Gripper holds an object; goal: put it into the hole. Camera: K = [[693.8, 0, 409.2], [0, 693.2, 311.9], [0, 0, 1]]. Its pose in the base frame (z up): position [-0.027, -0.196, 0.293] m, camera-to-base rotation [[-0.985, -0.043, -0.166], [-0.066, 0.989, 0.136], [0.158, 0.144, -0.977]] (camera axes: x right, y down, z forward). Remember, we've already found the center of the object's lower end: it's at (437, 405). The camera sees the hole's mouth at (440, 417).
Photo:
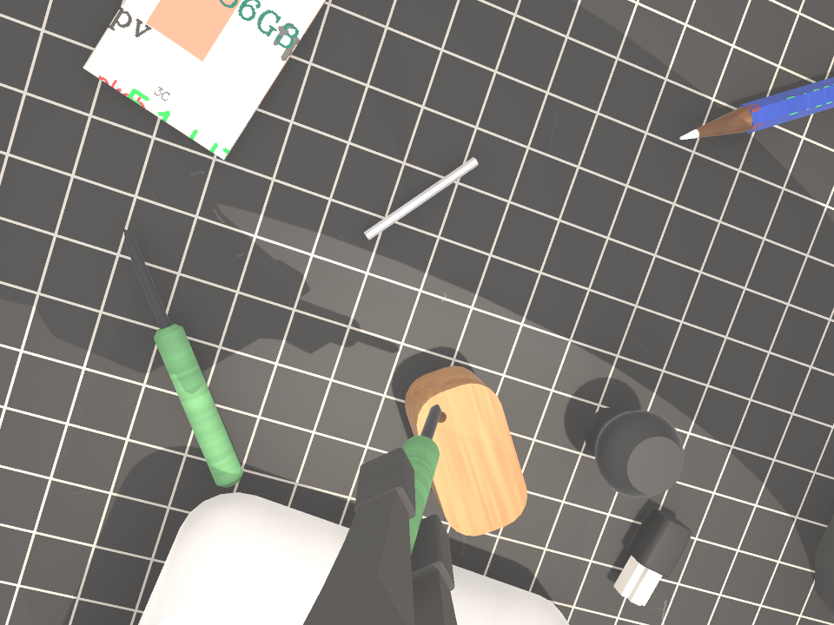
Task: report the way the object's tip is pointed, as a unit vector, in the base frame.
[-0.31, -0.10, -0.95]
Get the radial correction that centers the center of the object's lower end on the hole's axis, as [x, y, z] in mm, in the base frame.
[-3.7, 7.0, 0.0]
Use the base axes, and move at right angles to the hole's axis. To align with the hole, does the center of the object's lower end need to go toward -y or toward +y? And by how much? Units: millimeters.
+y, 7.0 mm
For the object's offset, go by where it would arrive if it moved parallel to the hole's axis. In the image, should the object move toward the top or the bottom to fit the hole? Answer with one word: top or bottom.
bottom
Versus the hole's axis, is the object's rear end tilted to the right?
no
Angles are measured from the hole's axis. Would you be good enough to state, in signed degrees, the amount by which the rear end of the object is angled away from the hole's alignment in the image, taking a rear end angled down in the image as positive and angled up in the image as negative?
+4.4°
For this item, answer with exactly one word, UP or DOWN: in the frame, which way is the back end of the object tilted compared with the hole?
DOWN
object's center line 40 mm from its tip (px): (418, 458)
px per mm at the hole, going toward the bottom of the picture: 2.9
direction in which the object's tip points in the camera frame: [0.16, -0.22, 0.96]
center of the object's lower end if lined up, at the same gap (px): (447, 426)
